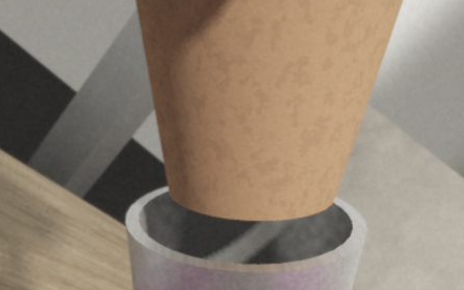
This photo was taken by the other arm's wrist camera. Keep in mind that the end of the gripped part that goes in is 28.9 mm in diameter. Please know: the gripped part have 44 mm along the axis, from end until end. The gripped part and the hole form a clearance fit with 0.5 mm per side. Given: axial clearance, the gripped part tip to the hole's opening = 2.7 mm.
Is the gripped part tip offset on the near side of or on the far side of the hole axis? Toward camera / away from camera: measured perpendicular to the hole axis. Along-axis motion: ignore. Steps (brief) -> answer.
Tip at (250,190), hole at (243,213)
Gap along the axis ≈ 2.7 mm
Pushed straight in, it lands at (248,208)
Its miss has a component of 5.4 px to the far side
Scale that way ≈ 2.58 px/mm
Offset = 5.4 / 2.58 = 2.1 mm
Answer: far side

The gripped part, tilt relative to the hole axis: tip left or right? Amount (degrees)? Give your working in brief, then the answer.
Tip at (250,190)
10 mm back along its center line: (256,111)
If it were straight, that would be at (256,112)
The difference has a component of 0.2 px left
At about 7.86 px/mm, that's 0.2 / 7.86 = 0.0 mm
Its back end leans asin(0.0 / 10) = 0° that way
Answer: 0°

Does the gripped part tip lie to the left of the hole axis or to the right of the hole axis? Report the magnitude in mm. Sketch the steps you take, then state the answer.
Tip at (250,190), hole at (243,213)
Gap along the axis ≈ 2.7 mm
Pushed straight in, it lands at (248,208)
Its miss has a component of 4.6 px right
Scale that way ≈ 6.93 px/mm
Offset = 4.6 / 6.93 = 0.7 mm
Answer: right, 0.7 mm

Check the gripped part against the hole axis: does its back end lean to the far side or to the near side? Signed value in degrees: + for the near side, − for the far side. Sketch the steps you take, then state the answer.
Tip at (250,190)
10 mm back along its center line: (256,111)
If it were straight, that would be at (256,112)
The difference has a component of 0.3 px to the far side
At about 1.36 px/mm, that's 0.3 / 1.36 = 0.2 mm
Its back end leans asin(0.2 / 10) = 1° that way, so its tip points to the near side
Answer: -1

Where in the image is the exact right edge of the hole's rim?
(351,219)

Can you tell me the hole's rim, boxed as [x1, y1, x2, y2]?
[138, 181, 352, 263]

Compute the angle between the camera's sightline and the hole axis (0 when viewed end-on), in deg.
69°
